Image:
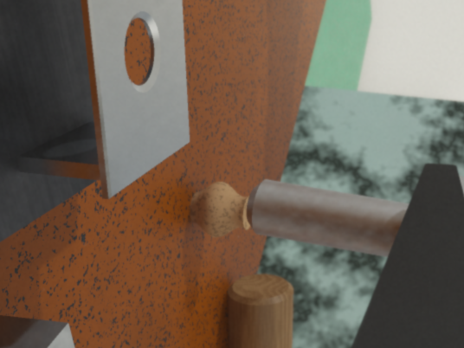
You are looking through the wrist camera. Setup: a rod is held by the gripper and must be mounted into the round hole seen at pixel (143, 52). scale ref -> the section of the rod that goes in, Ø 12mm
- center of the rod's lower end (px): [253, 205]
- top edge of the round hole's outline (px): [145, 18]
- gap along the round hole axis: 18.1 mm
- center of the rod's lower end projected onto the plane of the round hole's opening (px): [170, 196]
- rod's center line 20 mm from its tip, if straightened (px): [344, 214]
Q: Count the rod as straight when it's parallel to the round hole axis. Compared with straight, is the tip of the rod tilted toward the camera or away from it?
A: The tip is tilted 2° away from the camera.
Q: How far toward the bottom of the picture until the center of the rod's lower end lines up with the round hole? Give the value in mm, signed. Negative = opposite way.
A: -28.2
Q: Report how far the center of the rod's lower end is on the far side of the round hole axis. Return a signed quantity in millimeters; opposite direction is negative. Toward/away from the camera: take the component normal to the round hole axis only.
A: 16.9
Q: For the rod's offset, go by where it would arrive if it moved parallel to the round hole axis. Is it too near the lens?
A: No
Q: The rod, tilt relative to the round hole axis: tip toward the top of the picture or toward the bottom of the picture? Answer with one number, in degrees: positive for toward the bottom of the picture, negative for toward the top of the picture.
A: -3
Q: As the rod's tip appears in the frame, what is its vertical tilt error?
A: Tip tilted up
